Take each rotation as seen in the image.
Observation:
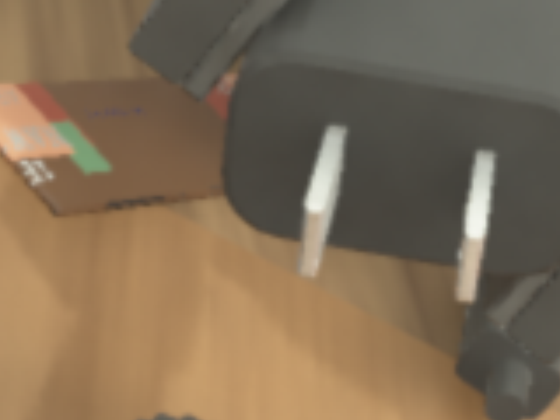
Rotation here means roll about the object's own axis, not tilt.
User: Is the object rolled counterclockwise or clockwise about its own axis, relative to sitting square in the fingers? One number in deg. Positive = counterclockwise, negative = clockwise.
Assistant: +30
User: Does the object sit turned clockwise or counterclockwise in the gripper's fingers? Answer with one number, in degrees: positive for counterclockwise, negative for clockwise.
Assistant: +30
